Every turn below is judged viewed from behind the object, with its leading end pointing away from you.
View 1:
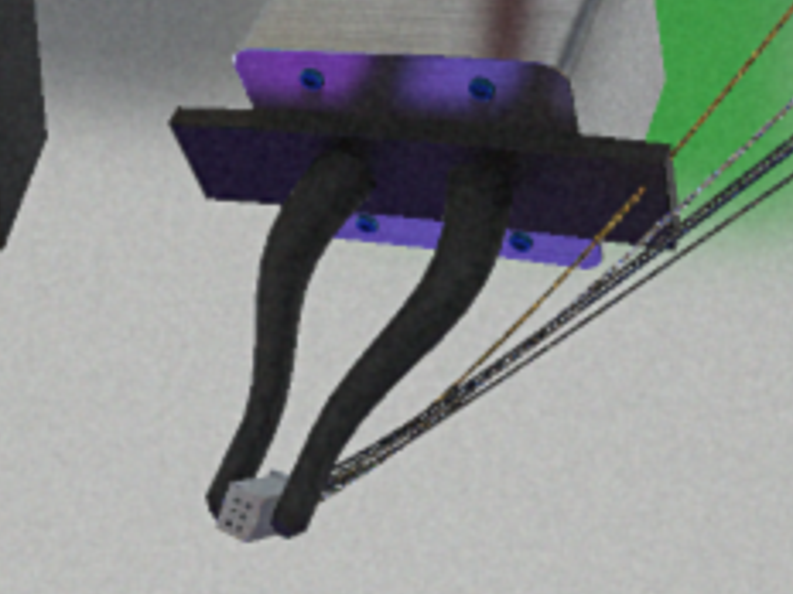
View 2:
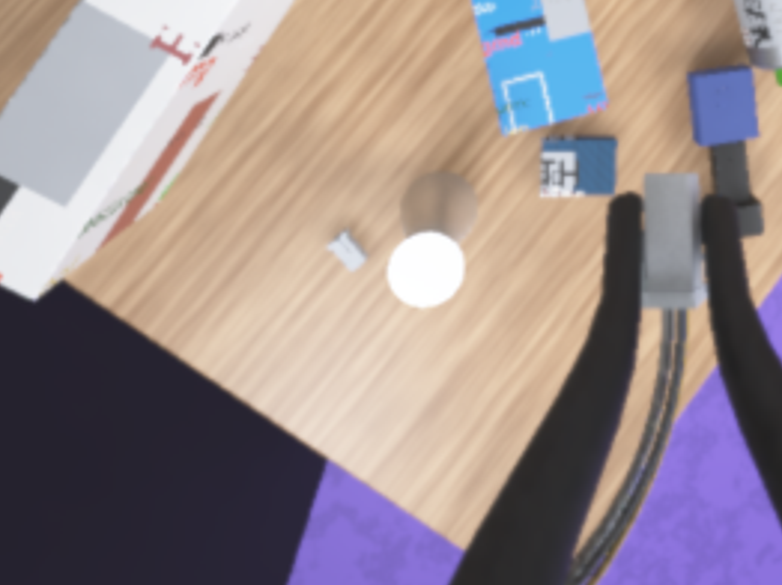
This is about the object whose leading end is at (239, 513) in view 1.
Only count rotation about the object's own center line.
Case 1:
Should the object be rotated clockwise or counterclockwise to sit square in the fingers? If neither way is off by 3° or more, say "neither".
clockwise
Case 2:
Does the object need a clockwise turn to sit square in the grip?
yes
